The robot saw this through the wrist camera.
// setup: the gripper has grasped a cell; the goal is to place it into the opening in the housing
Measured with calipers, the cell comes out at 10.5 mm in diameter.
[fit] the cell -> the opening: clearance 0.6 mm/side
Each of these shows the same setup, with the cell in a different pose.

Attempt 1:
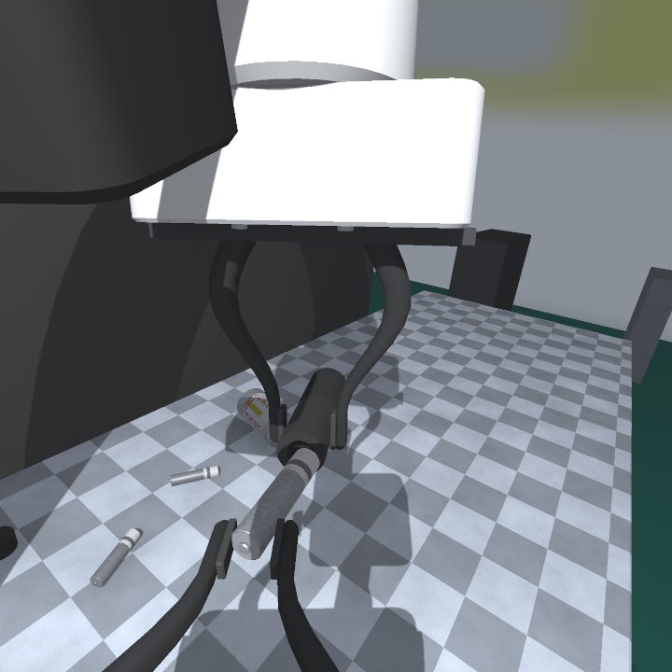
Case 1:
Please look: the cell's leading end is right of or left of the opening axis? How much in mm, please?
Right, 3.3 mm
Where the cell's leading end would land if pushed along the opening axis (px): (308, 456)

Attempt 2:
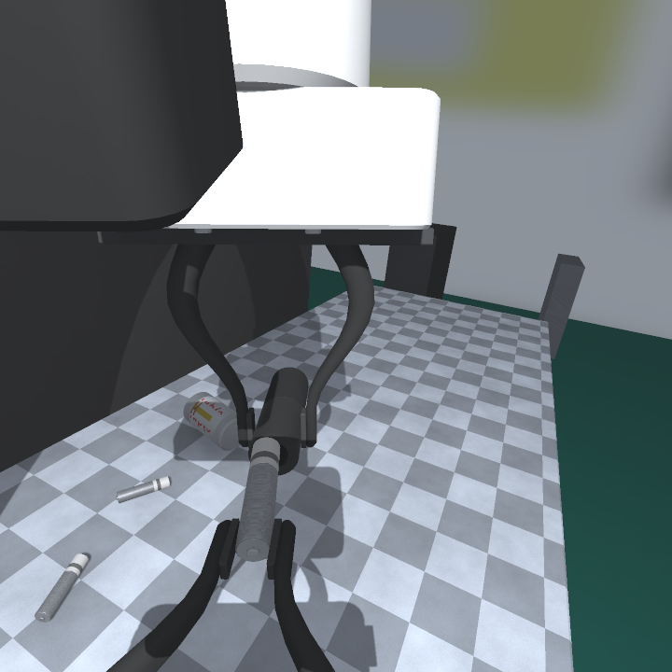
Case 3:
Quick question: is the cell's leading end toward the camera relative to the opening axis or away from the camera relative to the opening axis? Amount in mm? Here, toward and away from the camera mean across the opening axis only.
Toward, 3.4 mm
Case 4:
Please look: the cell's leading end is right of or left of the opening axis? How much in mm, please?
Left, 3.3 mm
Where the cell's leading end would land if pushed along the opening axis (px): (266, 446)

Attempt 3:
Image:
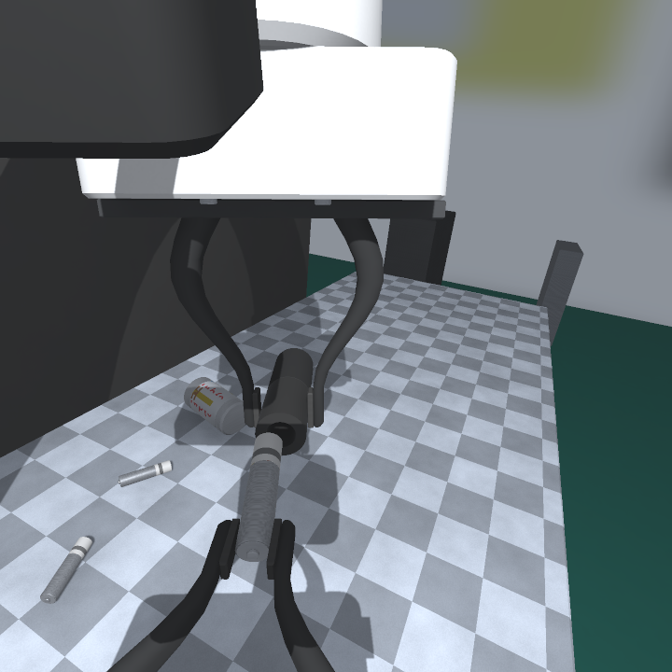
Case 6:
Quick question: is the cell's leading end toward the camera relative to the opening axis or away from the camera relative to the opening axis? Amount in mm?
Away, 2.9 mm
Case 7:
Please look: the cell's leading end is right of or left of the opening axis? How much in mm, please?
Left, 3.9 mm
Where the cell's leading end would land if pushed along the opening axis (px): (269, 438)

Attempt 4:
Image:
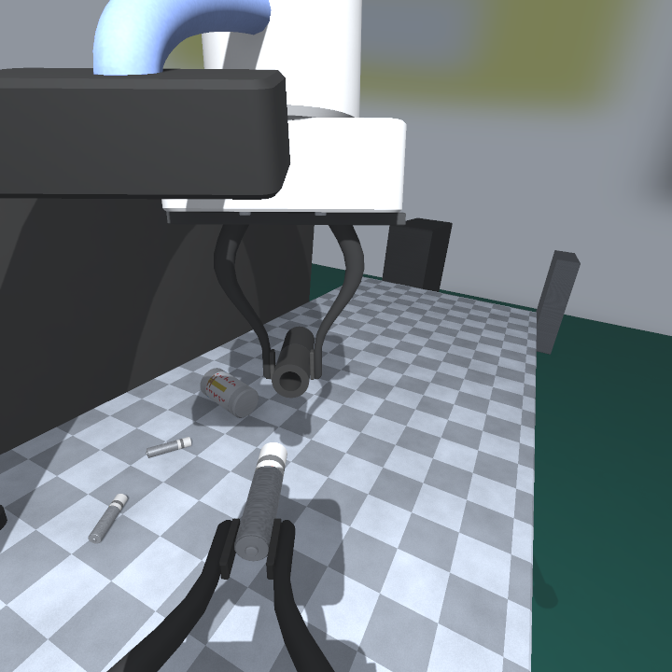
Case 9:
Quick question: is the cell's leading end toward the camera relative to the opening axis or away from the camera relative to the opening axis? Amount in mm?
0.0 mm
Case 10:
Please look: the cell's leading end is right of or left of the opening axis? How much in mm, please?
0.0 mm
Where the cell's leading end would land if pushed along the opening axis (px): (290, 381)

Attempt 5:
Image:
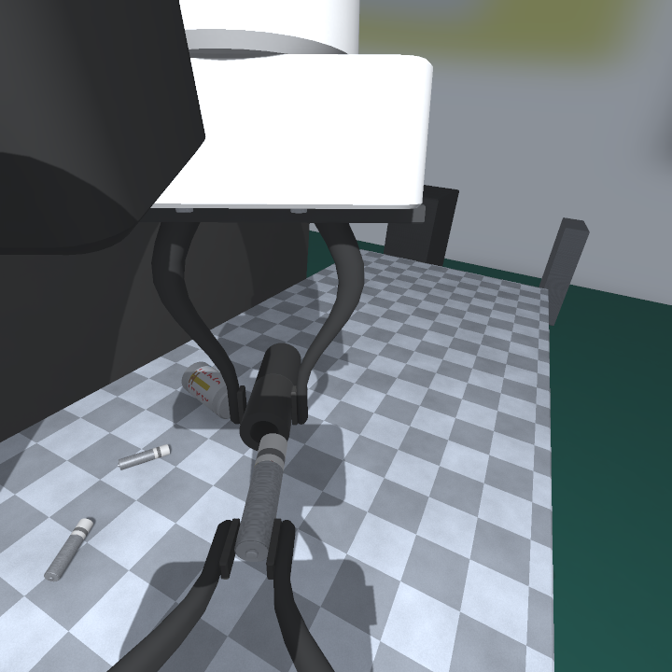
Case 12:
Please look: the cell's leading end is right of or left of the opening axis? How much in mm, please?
Right, 4.6 mm
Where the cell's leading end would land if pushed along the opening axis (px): (276, 433)

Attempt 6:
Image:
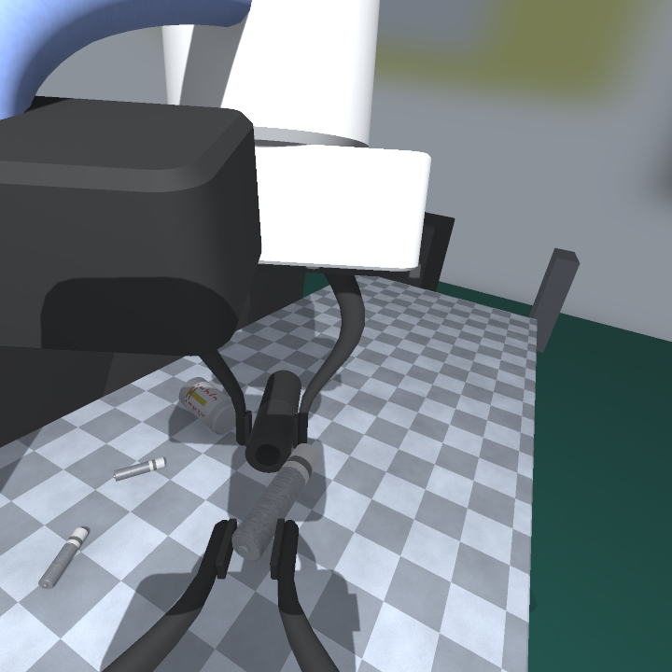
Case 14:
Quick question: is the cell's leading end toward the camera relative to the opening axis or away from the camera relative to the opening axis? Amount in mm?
Toward, 18.2 mm
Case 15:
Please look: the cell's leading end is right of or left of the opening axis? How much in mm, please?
Right, 16.2 mm
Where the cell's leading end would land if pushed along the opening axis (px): (310, 427)

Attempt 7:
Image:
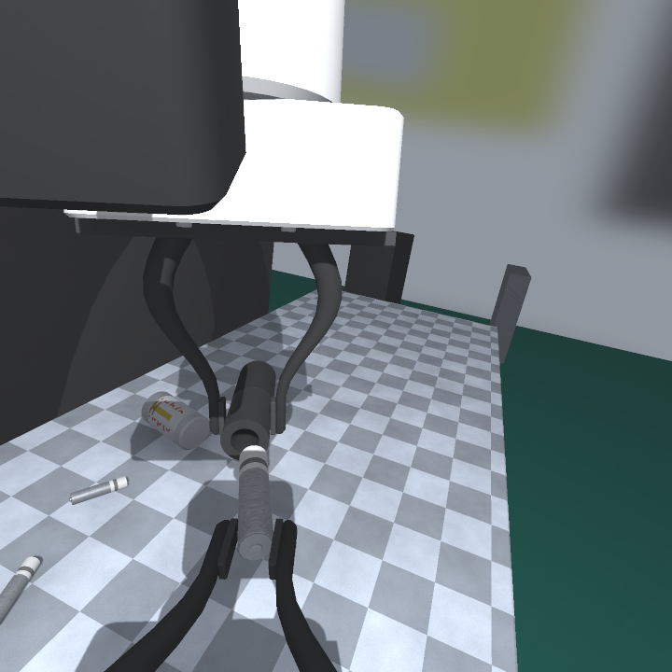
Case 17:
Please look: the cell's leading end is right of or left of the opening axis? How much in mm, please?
Right, 4.4 mm
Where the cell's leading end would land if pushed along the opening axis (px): (255, 440)

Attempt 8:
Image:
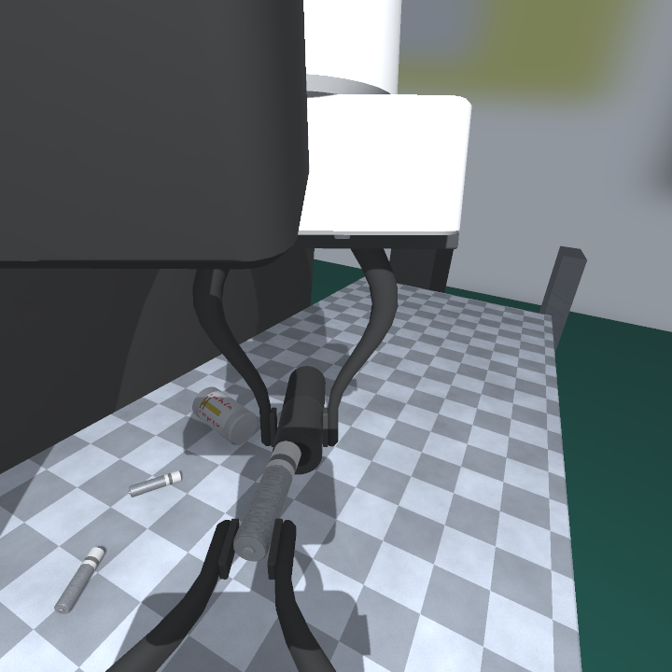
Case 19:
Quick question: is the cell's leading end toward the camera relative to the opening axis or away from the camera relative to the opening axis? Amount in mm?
Toward, 3.3 mm
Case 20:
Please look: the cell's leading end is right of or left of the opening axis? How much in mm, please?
Left, 3.8 mm
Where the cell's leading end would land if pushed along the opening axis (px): (288, 446)
